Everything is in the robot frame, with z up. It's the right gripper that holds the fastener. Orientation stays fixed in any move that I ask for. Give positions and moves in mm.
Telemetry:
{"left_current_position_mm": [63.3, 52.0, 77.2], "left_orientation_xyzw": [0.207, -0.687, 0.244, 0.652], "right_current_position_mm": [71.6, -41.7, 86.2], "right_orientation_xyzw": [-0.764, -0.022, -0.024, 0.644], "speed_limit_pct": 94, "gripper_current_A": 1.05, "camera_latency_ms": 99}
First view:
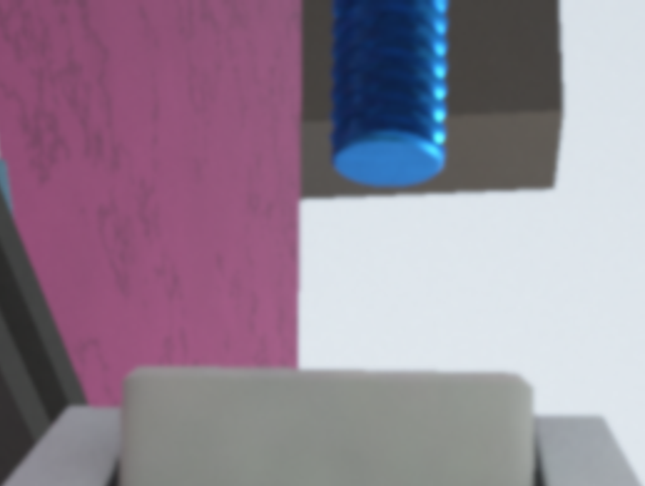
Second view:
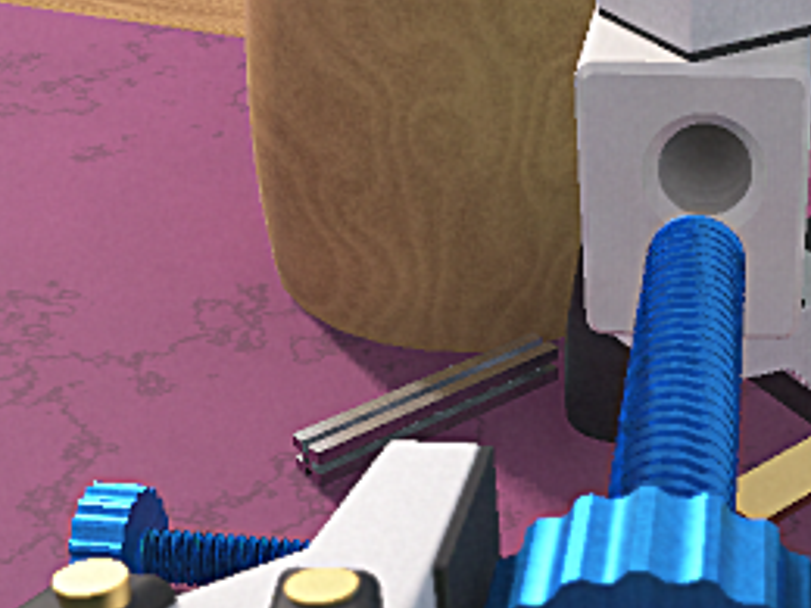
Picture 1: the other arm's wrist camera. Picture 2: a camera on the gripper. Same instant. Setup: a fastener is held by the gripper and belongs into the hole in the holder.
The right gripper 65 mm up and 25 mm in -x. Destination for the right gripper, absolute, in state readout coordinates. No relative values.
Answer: [46.6, -41.7, 151.2]
